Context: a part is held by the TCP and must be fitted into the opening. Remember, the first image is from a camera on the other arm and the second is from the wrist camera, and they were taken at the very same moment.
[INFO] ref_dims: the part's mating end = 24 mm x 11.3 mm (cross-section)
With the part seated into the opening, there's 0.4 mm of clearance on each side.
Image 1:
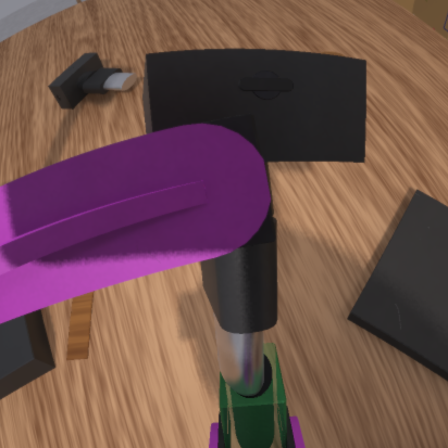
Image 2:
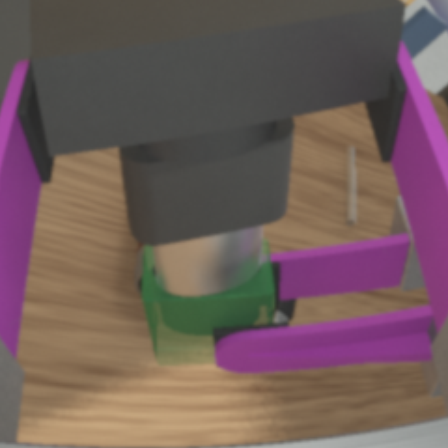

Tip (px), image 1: (240, 370)
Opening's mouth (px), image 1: (250, 370)
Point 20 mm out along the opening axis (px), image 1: (244, 304)
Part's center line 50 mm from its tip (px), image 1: (229, 182)
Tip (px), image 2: (209, 275)
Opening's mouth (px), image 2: (206, 268)
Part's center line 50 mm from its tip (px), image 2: (206, 102)
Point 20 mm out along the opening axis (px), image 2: (201, 212)
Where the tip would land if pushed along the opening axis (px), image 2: (209, 276)
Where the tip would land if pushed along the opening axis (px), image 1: (240, 372)
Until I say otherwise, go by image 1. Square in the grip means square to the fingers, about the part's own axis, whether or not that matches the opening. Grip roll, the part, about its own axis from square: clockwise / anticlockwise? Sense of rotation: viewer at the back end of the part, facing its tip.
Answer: Anticlockwise
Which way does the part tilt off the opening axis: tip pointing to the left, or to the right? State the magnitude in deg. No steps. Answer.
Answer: Left, 2 degrees
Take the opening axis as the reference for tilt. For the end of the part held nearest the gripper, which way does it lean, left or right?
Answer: right
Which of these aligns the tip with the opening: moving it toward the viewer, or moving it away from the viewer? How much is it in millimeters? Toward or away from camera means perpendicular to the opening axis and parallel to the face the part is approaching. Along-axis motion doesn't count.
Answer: Away, 1 mm
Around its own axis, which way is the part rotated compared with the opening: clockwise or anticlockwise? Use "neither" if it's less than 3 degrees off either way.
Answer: Anticlockwise
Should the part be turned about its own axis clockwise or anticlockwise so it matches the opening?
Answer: Clockwise
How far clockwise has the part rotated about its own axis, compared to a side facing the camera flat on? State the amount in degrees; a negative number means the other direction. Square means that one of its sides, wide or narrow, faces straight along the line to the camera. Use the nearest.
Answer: -12
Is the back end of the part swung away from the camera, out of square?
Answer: No
